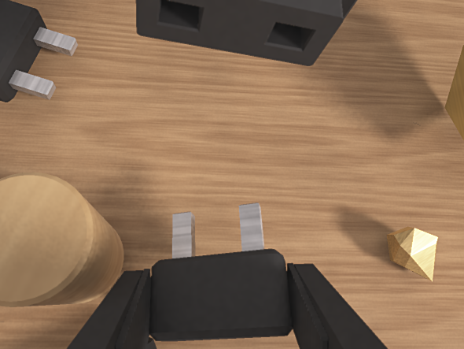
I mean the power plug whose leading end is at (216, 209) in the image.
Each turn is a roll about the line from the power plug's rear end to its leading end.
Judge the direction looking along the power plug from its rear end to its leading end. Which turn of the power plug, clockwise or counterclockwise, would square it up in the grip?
clockwise

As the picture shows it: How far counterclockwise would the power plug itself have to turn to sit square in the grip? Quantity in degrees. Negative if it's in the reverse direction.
-14

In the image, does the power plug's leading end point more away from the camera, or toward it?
away

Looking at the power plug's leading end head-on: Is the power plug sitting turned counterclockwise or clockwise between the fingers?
clockwise

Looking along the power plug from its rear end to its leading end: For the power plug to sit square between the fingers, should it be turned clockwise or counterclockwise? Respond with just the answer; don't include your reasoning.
clockwise
